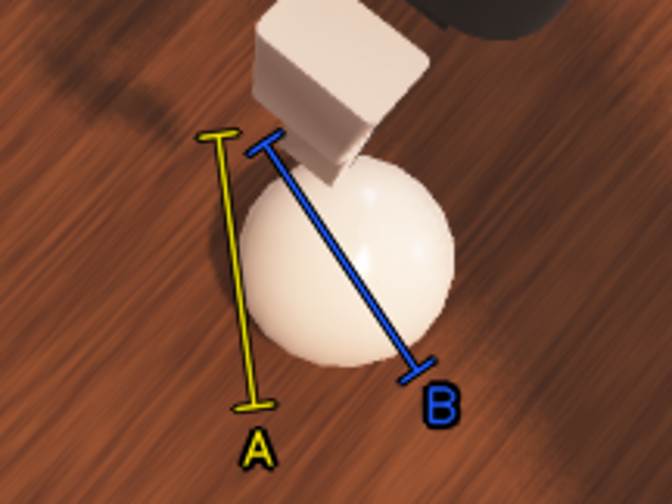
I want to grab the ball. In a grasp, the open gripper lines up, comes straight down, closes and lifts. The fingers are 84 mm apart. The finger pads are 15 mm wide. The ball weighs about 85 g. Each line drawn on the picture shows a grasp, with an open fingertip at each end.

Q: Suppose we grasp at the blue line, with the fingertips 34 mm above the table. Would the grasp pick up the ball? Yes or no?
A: Yes
